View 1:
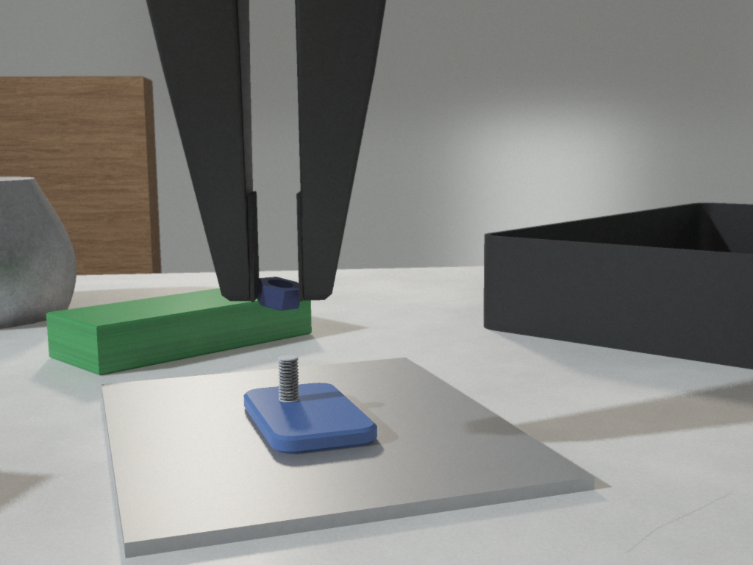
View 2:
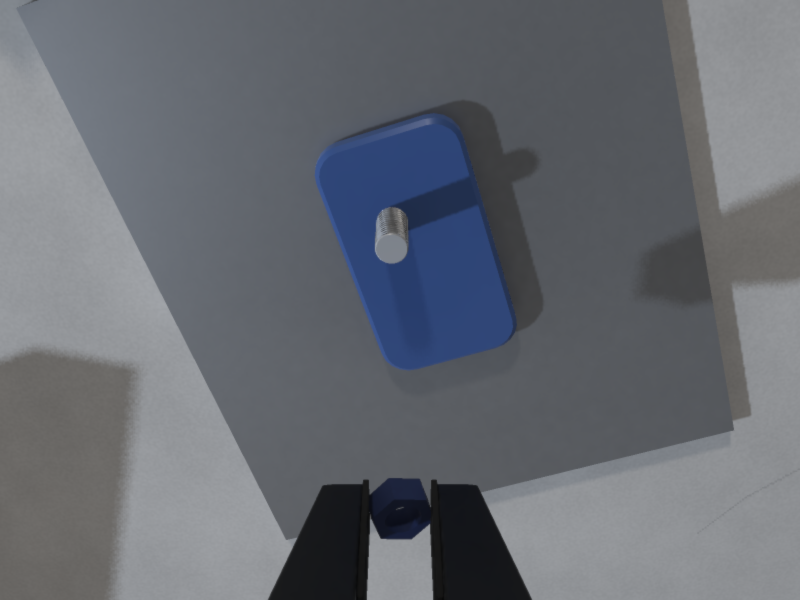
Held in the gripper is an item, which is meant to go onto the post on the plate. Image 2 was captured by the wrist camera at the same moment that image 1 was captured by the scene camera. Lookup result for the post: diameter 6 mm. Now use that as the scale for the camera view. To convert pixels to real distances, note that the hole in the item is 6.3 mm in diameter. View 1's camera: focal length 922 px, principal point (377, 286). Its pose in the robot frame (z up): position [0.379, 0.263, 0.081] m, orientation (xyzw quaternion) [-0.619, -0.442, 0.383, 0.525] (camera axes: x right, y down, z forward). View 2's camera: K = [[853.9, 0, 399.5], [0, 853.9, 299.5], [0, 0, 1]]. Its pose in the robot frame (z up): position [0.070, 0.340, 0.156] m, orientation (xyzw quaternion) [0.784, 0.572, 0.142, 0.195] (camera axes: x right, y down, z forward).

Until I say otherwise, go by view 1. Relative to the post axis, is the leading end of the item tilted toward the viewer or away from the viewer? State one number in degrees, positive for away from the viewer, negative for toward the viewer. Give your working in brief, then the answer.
Leading end at (277, 303)
10 mm back along its center line: (284, 264)
If it were straight, that would be at (276, 262)
The difference has a component of 0.8 px toward the viewer
At about 0.55 px/mm, that's 0.8 / 0.55 = 1.5 mm
Its tail end leans asin(1.5 / 10) = 9° that way, so its leading end points away from the viewer
=> 9
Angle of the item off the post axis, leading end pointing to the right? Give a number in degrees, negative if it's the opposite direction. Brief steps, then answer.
Leading end at (277, 303)
10 mm back along its center line: (284, 264)
If it were straight, that would be at (276, 262)
The difference has a component of 8.0 px to the right
At about 4.21 px/mm, that's 8.0 / 4.21 = 1.9 mm
Its tail end leans asin(1.9 / 10) = 11° that way, so its leading end points to the left
=> -11
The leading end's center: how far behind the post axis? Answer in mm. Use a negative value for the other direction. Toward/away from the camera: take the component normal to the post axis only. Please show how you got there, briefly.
View 1: leading end at (277, 303), post at (288, 357)
View 2: leading end at (397, 497), post at (391, 249)
Let g be the gap along the axis, d the offset away from view 1's camera, and s the offset to the right in view 1
s ≈ -2.5 mm
In view 1 it looks 13.0 mm out along the axis: 0.97 g + 0.23 d = 13.0
In view 2 it looks 42.5 mm out along the axis: 0.41 g - 0.9 d - 0.11 s = 42.5
Solving: g = 22.1 mm, d = -36.8 mm
=> -36.8
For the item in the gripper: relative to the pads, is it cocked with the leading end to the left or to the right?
left
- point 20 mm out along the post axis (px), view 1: (286, 287)
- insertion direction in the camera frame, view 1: [0.01, 0.99, 0.16]
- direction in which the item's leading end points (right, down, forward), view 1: [-0.19, 0.94, 0.27]
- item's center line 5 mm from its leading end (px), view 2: (403, 519)
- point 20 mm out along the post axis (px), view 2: (390, 303)
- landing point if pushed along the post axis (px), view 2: (397, 421)
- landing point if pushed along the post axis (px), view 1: (279, 391)
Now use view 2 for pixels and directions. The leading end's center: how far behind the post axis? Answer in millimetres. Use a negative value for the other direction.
36.7
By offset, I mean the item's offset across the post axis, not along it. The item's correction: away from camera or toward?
Toward the camera.
